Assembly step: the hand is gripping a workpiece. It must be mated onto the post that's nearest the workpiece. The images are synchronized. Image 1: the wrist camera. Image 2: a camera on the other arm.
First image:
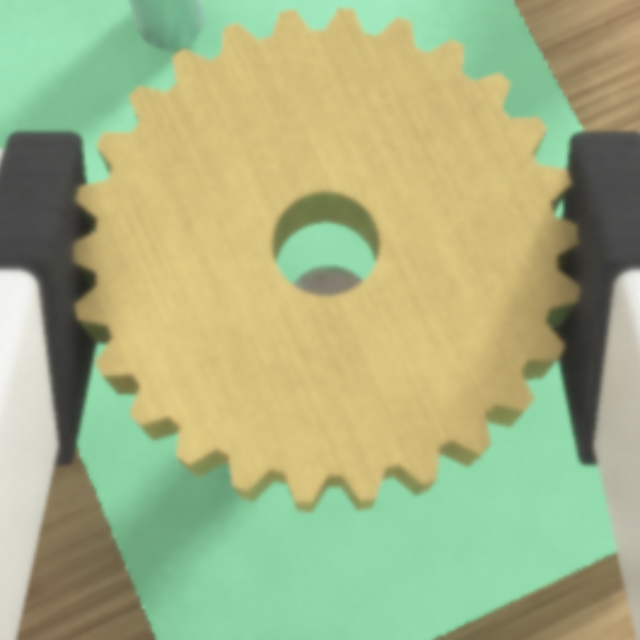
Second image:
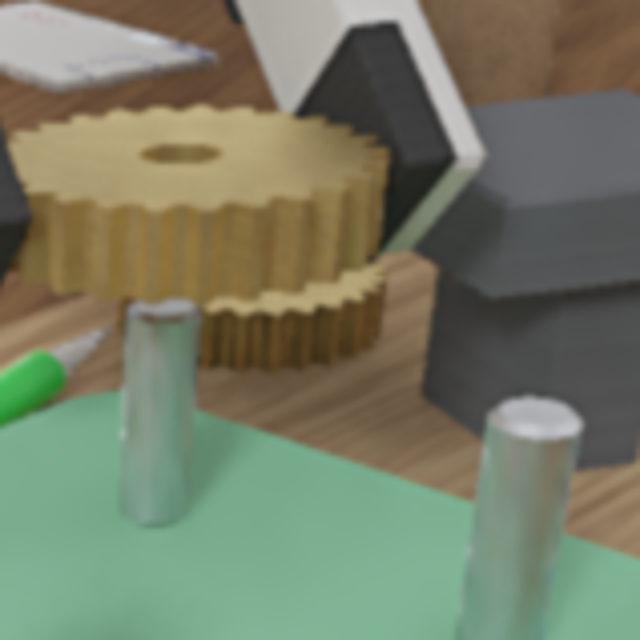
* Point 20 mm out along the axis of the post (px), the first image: (329, 256)
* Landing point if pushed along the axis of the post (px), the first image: (325, 291)
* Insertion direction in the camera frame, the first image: [0.00, 0.29, 0.96]
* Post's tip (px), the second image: (164, 304)

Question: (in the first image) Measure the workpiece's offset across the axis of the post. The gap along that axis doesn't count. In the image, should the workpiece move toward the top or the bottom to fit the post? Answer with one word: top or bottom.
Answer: bottom
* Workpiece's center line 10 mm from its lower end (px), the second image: (180, 161)
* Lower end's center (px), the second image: (176, 241)
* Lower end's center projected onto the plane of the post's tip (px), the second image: (172, 307)
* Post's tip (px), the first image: (329, 305)
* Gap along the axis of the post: 8.6 mm
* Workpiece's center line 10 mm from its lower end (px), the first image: (325, 245)

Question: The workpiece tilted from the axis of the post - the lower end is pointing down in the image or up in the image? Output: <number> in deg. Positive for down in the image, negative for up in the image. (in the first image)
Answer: -1
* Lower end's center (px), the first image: (325, 271)
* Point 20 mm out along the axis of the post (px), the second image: (173, 147)
